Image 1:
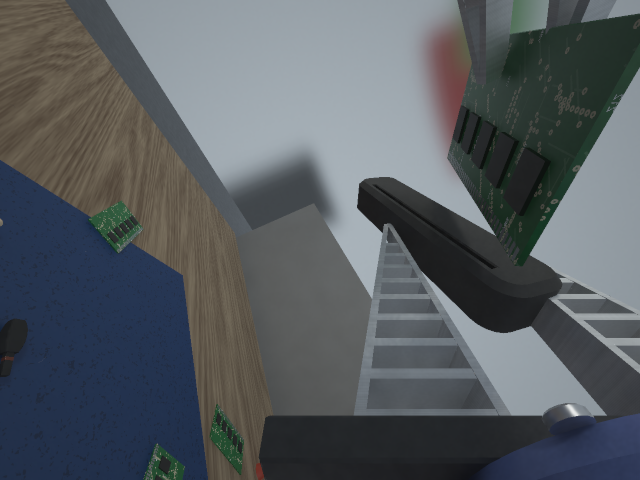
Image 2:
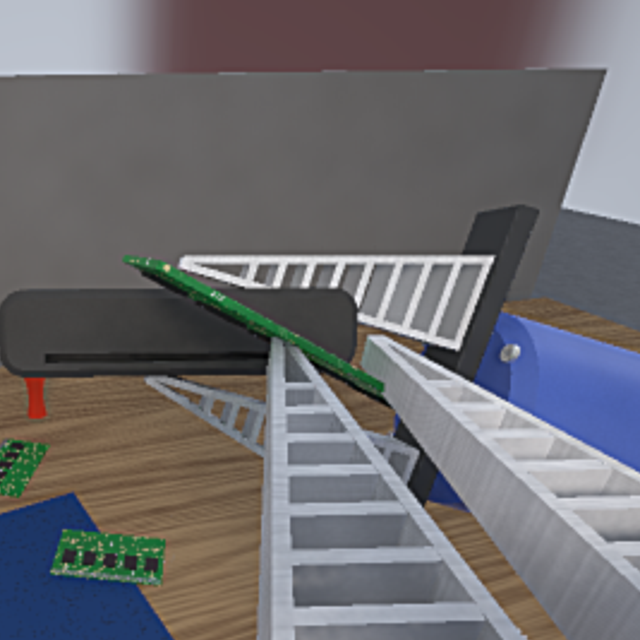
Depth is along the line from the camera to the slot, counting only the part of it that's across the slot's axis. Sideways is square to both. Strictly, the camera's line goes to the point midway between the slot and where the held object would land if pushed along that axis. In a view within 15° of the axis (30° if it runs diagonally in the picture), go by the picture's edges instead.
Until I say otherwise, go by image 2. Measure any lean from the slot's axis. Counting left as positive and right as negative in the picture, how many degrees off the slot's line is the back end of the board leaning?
-4°
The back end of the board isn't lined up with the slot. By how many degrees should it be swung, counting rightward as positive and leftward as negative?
-4°
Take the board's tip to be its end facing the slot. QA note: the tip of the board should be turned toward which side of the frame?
Right
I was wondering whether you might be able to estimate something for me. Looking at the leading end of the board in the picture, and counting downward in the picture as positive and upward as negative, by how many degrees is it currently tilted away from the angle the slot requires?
-4°
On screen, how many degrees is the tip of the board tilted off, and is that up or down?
4°, up
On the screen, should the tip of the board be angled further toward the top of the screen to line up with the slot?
No
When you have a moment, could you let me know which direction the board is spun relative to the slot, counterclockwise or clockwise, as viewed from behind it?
Clockwise
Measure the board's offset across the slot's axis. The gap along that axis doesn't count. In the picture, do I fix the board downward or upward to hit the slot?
Fix it downward in the picture.
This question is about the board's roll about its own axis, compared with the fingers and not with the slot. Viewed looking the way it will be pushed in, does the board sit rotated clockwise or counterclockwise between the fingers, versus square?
clockwise
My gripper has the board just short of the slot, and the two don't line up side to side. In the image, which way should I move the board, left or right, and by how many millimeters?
Left, 14.7 mm
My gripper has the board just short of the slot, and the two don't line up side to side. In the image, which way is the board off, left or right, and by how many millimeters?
Right, 14.7 mm
